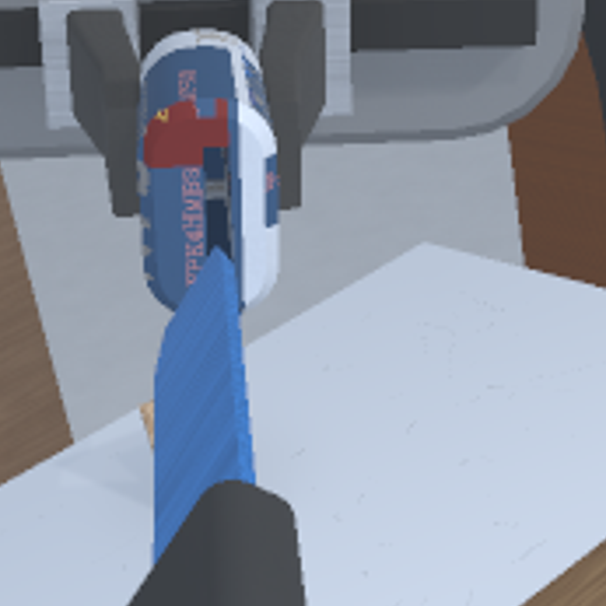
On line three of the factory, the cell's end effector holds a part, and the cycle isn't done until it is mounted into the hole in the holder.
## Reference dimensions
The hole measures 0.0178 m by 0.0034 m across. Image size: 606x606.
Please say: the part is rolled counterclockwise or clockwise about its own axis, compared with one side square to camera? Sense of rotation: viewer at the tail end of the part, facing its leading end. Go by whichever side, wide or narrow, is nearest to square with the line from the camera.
clockwise
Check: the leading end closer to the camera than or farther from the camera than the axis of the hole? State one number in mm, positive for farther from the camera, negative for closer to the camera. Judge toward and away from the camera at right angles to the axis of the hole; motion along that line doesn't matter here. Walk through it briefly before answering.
Leading end at (192, 289), hole at (218, 210)
Gap along the axis ≈ 22.3 mm
Pushed straight in, it lands at (189, 215)
Its miss has a component of 3.4 px farther from the camera
Scale that way ≈ 6.99 px/mm
Offset = 3.4 / 6.99 = 0.5 mm
Final answer: 0.5
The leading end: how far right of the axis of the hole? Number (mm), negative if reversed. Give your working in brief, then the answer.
Leading end at (192, 289), hole at (218, 210)
Gap along the axis ≈ 22.3 mm
Pushed straight in, it lands at (189, 215)
Its miss has a component of 29.4 px left
Scale that way ≈ 7.58 px/mm
Offset = 29.4 / 7.58 = 3.9 mm
Final answer: -3.9
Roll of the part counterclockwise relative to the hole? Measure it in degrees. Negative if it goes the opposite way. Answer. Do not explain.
-31
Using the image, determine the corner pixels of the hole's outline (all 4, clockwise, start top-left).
(203, 147), (229, 146), (233, 270), (208, 271)
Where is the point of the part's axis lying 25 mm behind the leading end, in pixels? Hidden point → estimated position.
(197, 394)
